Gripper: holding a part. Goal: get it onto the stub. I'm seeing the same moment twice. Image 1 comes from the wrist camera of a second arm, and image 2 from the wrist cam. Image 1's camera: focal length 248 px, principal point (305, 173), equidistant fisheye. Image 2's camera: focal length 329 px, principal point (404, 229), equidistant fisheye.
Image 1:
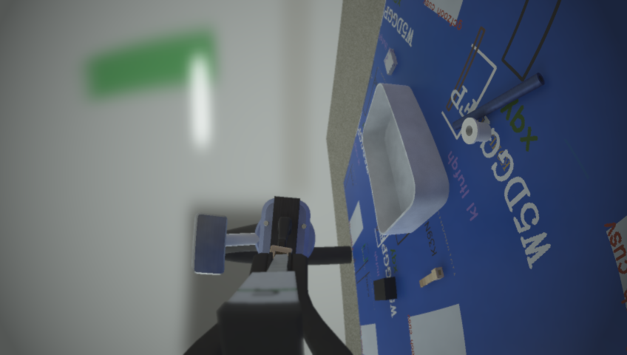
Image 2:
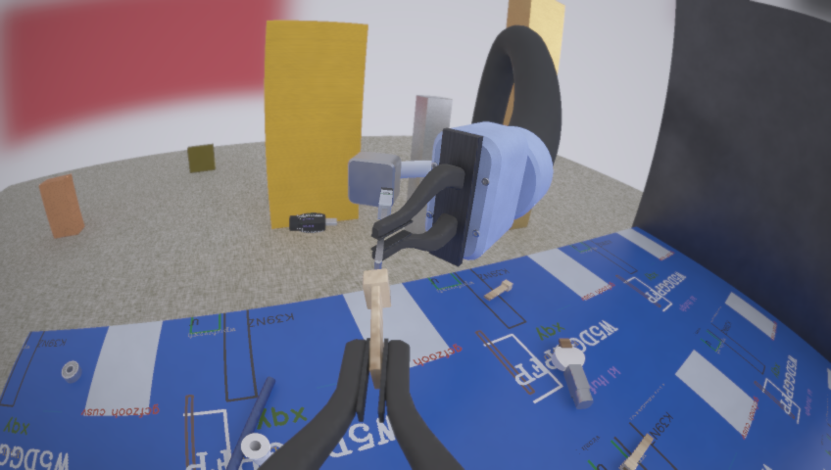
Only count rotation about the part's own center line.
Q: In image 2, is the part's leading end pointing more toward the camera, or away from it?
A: Away

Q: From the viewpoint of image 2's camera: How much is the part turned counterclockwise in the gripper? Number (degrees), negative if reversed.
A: +5

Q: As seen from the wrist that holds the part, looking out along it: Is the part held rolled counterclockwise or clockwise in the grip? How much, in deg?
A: 5° counterclockwise
